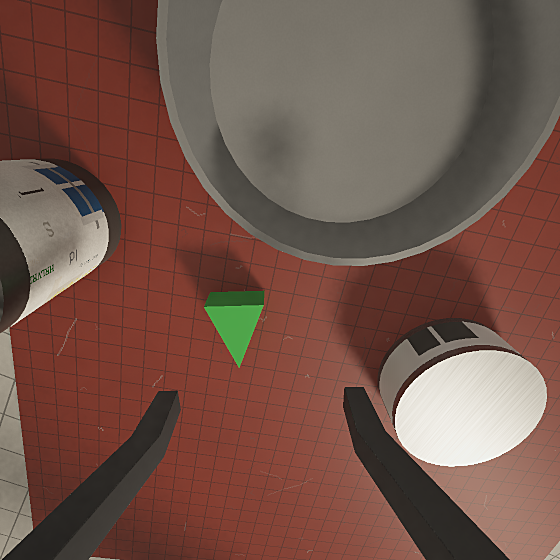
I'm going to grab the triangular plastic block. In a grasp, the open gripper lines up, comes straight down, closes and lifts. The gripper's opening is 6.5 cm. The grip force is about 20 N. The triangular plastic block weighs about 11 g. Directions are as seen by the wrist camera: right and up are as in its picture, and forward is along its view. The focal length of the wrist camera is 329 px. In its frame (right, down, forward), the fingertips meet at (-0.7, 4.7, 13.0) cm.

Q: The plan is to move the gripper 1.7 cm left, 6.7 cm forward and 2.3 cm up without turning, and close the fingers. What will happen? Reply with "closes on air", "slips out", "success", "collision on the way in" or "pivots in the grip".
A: success

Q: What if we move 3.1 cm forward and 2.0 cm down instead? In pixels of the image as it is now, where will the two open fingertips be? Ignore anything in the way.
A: (199, 418) and (331, 415)

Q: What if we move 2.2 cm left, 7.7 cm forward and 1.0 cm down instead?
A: (181, 370) and (284, 368)
